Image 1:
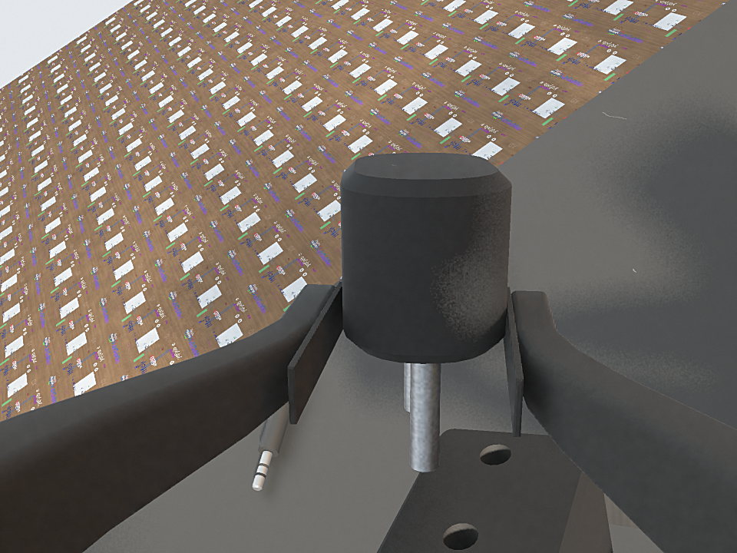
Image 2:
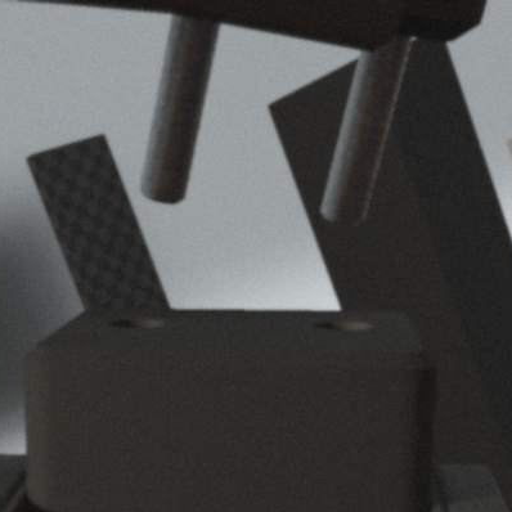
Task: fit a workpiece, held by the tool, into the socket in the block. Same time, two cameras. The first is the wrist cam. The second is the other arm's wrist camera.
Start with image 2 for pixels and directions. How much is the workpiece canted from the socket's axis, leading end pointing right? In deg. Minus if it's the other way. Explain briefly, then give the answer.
Leading end at (253, 210)
10 mm back along its center line: (277, 105)
If it were straight, that would be at (254, 101)
The difference has a component of 22.5 px right
At about 10.74 px/mm, that's 22.5 / 10.74 = 2.1 mm
Its tail end leans asin(2.1 / 10) = 12° that way, so its leading end points left
Answer: -12

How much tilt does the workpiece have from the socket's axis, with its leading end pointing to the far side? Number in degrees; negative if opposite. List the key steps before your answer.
If it were straight, the workpiece would be seen about 87° from end-on
It's seen about 78° from end-on
Its tail end leans 87 - 78 = 9° to the near side, so its leading end points to the far side
Answer: 9

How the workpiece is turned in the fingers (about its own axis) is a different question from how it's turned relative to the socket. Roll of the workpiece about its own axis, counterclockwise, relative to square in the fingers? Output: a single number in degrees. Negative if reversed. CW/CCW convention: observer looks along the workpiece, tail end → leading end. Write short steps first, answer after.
Across its leading end, its midline runs from (140, 196) to (359, 222)
Square in the fingers, that would run from (136, 192) to (365, 227)
So it's rolled about 8° counterclockwise
Answer: 8

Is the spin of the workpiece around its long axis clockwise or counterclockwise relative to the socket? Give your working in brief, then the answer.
Across its leading end, its midline runs from (140, 196) to (359, 222)
Matched to the socket, that would run from (136, 183) to (371, 237)
So it's rolled about 26° counterclockwise
Answer: Counterclockwise

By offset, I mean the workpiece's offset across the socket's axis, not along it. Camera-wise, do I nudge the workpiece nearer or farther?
nearer

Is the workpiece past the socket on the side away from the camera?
Yes
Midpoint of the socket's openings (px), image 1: (479, 493)
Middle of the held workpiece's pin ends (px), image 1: (420, 436)
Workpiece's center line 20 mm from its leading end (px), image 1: (421, 319)
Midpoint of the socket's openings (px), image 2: (238, 324)
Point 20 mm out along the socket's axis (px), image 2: (240, 97)
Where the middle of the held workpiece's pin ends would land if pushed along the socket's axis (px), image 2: (252, 313)
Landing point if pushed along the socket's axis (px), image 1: (433, 484)

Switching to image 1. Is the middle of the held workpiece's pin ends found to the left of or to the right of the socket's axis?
Left

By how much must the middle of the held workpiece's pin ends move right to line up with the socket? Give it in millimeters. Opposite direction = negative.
6.9
